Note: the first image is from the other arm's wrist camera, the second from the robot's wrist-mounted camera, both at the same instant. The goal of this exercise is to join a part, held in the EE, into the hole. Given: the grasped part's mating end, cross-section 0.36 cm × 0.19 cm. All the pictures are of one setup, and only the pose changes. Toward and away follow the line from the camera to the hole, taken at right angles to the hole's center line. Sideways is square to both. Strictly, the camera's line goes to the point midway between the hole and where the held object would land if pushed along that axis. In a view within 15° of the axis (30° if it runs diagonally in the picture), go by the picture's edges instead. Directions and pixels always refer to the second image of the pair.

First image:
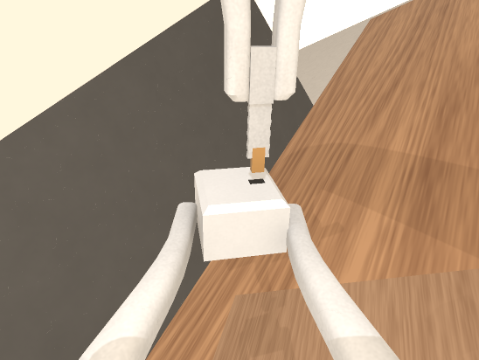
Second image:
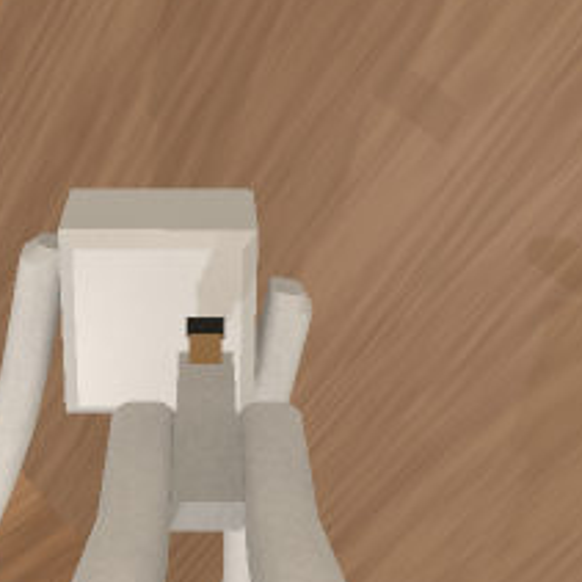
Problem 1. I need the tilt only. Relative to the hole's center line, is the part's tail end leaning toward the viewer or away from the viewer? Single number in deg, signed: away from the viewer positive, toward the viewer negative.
0

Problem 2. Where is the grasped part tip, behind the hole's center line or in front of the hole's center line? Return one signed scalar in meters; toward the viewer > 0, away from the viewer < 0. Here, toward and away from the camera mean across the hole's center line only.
0.0000
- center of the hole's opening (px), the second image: (205, 327)
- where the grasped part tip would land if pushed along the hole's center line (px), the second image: (205, 327)

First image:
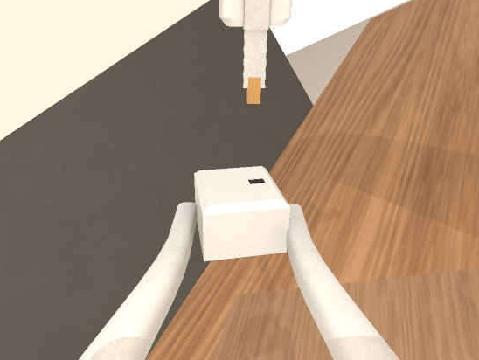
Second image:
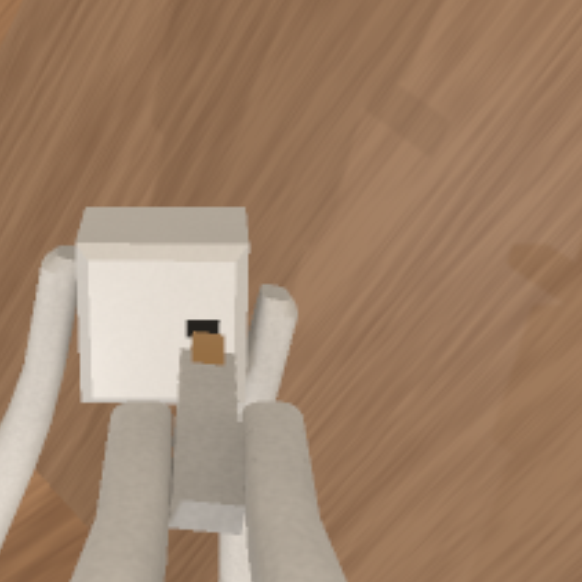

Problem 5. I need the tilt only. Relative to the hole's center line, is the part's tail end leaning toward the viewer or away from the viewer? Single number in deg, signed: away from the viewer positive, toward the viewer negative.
0

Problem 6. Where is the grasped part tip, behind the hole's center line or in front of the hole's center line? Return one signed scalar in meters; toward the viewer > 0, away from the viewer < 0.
0.0086
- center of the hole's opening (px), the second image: (203, 329)
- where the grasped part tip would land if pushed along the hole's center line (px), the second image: (207, 269)

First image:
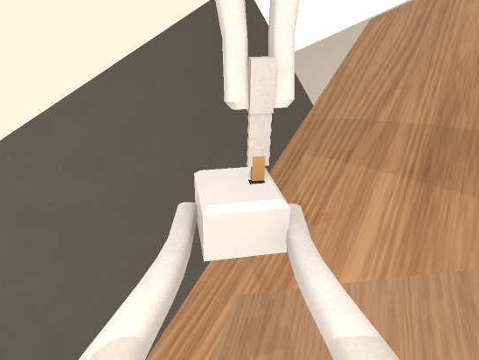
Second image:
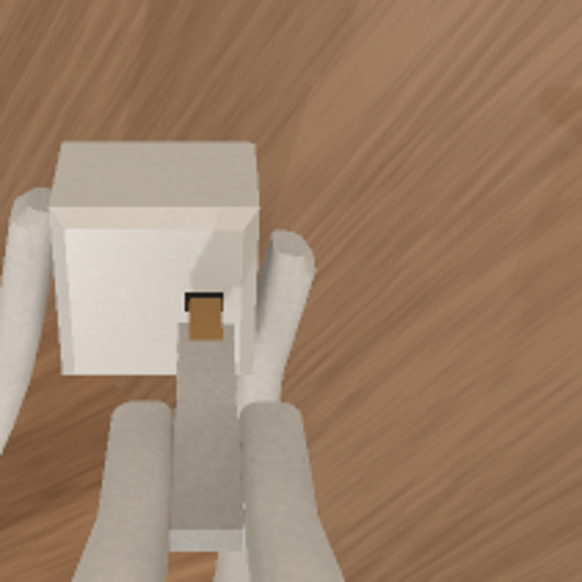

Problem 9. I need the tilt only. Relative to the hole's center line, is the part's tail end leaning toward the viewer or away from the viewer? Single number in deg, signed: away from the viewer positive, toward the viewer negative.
0

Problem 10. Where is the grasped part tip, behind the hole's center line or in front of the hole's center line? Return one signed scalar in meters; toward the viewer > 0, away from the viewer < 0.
0.0001
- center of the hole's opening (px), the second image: (204, 302)
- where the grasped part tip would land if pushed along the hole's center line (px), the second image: (205, 301)

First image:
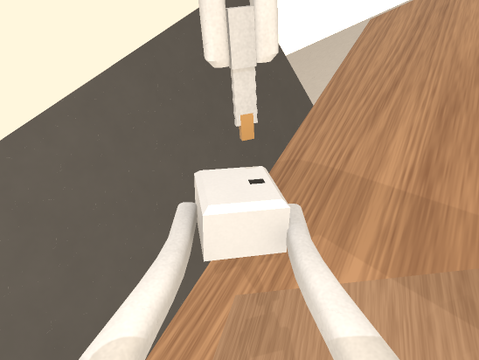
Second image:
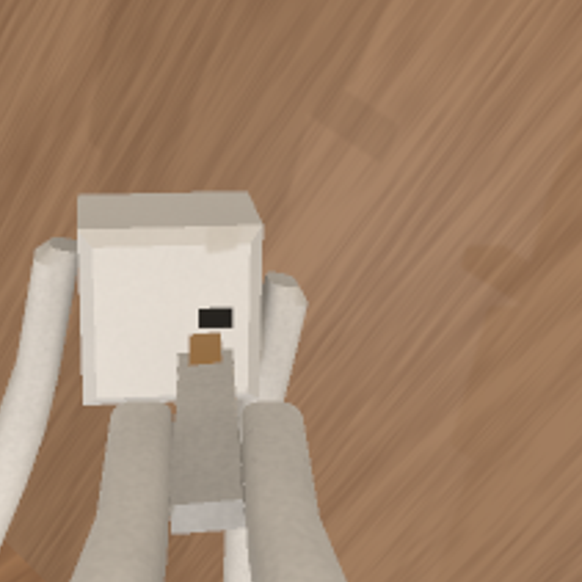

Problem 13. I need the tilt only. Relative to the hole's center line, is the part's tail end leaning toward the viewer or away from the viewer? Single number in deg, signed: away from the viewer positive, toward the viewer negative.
1

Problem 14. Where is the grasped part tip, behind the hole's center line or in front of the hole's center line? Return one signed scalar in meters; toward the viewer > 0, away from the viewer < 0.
0.0031
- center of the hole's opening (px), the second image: (215, 318)
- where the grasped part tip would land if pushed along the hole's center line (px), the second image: (195, 299)

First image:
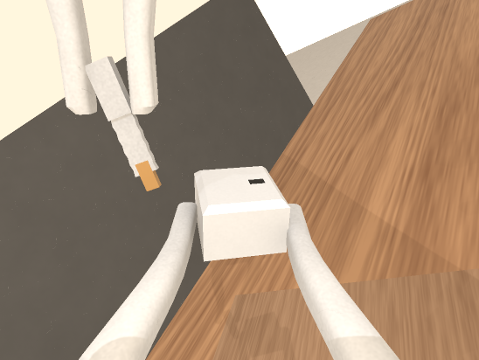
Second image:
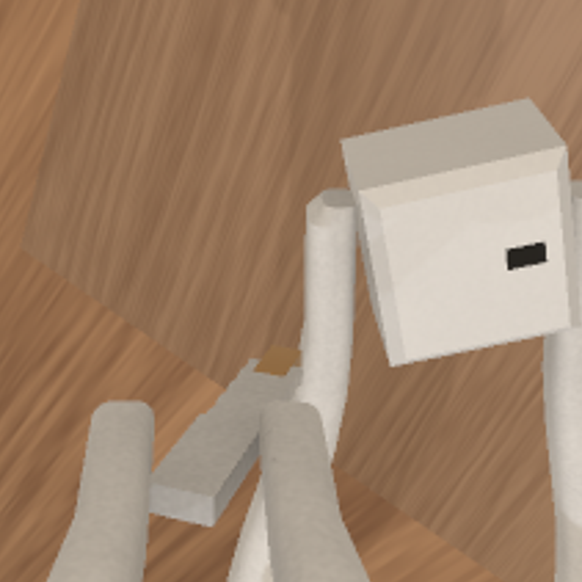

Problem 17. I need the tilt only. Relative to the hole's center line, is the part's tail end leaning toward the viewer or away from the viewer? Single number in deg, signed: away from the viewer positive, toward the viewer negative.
-18

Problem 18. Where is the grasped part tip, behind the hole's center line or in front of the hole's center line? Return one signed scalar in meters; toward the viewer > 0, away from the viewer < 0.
-0.0003
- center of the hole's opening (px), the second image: (526, 256)
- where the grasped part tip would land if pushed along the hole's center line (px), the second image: (284, 341)
